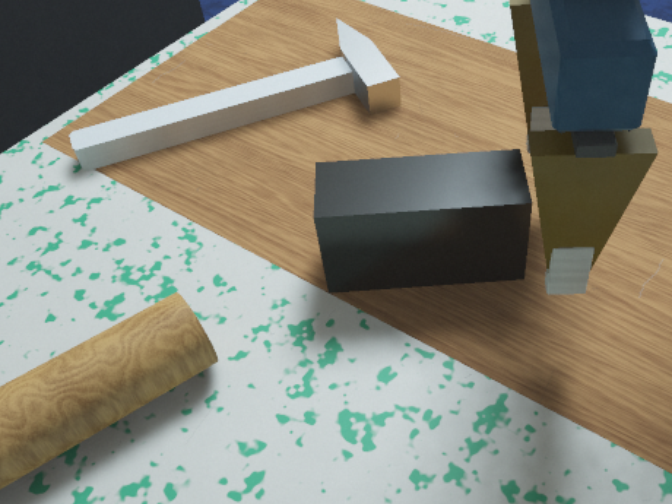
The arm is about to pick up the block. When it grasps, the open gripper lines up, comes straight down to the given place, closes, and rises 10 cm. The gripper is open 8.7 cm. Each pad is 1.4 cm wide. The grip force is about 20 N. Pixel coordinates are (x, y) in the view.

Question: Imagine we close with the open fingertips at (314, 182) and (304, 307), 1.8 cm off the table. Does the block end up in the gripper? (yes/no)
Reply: yes
